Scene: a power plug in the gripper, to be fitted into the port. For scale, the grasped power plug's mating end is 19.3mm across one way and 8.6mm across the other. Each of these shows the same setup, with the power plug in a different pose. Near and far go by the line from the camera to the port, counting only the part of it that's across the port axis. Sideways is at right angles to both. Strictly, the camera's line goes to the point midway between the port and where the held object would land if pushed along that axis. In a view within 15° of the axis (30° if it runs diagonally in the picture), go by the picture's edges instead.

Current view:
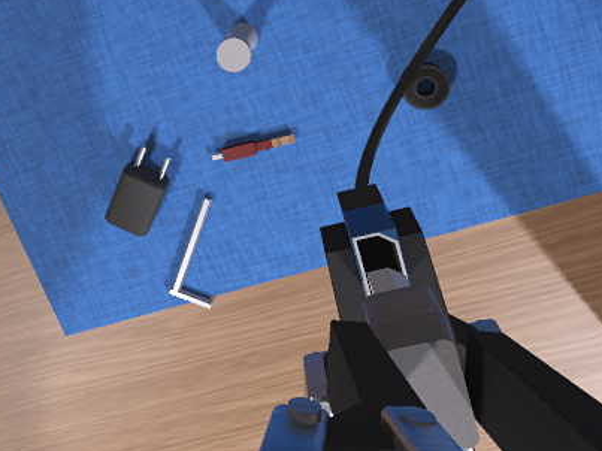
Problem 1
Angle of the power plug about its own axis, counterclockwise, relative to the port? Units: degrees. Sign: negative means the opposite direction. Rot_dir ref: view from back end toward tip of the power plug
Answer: 1
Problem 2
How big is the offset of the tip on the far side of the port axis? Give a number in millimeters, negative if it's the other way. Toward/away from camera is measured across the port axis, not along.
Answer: 3
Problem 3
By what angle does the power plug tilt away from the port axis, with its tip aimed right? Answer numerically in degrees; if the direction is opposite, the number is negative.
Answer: -1

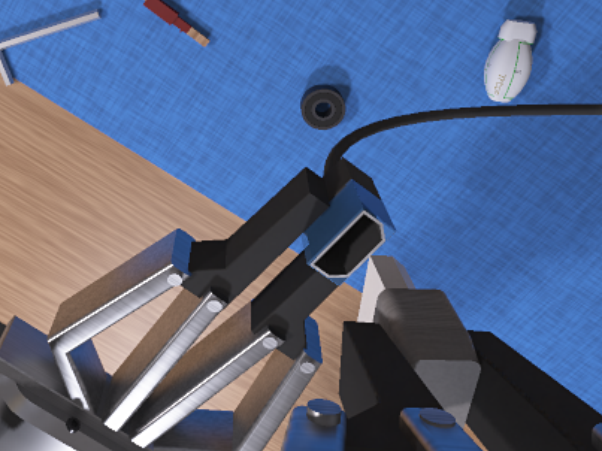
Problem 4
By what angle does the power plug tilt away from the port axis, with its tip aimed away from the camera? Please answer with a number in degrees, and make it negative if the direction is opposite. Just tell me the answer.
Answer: -4
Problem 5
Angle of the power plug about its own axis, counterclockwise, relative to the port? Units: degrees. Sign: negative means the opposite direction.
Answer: 34
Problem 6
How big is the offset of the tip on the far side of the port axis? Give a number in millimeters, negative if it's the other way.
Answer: 0
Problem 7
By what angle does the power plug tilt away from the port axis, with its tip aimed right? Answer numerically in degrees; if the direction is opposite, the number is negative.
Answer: -3

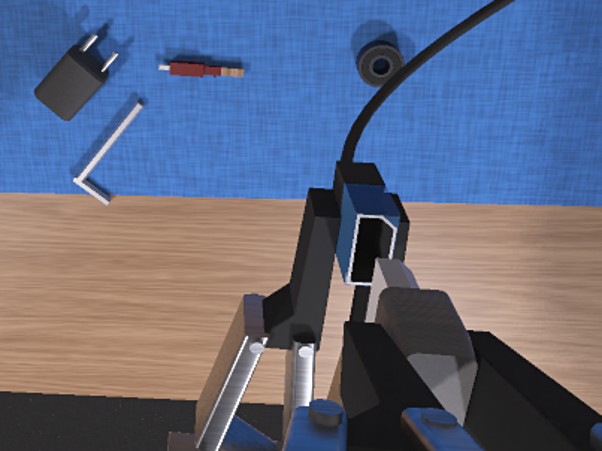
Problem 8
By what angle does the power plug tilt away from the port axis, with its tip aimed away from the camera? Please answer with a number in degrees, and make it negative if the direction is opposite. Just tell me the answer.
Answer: 0
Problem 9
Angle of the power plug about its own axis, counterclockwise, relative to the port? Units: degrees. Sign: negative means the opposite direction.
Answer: 0
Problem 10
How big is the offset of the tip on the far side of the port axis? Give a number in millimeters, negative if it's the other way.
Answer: 0
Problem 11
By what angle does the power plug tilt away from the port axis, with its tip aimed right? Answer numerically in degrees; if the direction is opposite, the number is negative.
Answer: 0

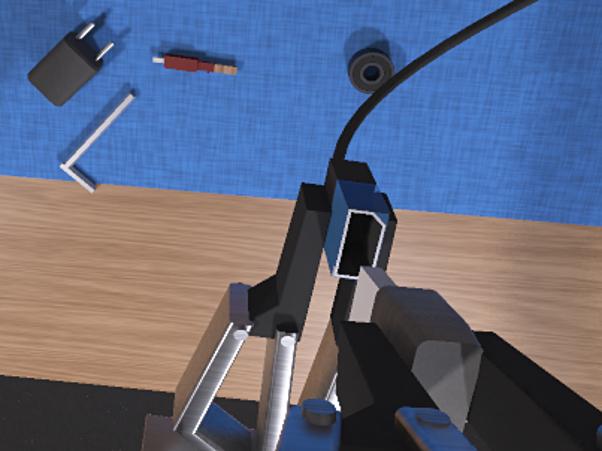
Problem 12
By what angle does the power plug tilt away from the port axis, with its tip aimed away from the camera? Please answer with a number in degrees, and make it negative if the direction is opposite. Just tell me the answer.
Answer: 4
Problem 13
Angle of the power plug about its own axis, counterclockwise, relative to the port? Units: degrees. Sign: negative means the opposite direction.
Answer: -2
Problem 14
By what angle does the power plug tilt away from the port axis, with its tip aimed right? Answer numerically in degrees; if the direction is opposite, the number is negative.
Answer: -11

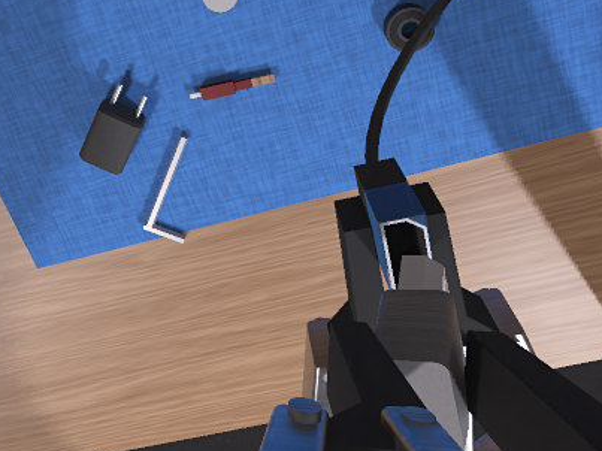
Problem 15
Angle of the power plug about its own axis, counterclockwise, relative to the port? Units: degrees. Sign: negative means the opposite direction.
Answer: 1
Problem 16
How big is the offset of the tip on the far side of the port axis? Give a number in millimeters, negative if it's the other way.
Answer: 3
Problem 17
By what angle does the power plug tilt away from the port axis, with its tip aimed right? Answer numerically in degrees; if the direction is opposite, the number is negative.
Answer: 19

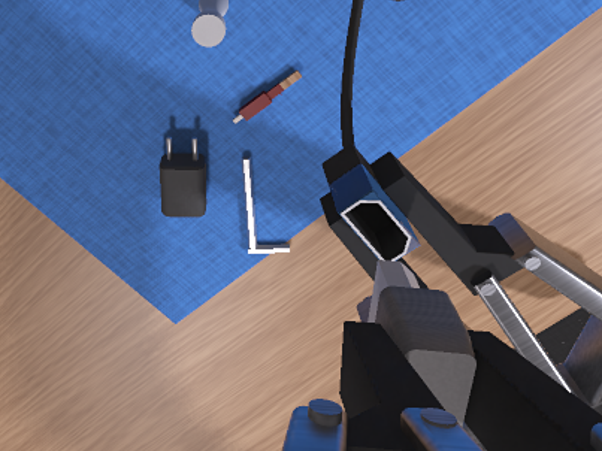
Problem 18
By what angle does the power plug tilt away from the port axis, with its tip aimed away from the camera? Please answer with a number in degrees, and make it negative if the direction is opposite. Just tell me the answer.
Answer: 2
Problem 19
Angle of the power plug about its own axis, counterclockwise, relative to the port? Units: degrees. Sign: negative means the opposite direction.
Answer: -43
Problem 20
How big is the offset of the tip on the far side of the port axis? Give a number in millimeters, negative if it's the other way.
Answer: 1
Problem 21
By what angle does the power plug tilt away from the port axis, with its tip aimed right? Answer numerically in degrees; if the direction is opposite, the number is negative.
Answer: 0

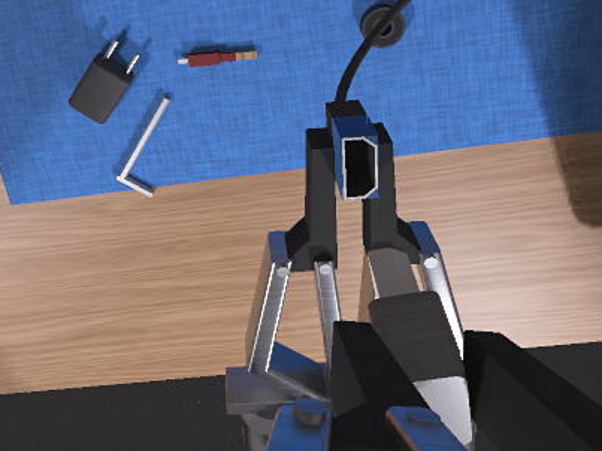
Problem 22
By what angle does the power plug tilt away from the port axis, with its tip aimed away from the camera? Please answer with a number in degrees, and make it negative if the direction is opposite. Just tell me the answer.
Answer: -13
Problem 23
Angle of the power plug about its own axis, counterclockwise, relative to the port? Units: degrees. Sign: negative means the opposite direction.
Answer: 9
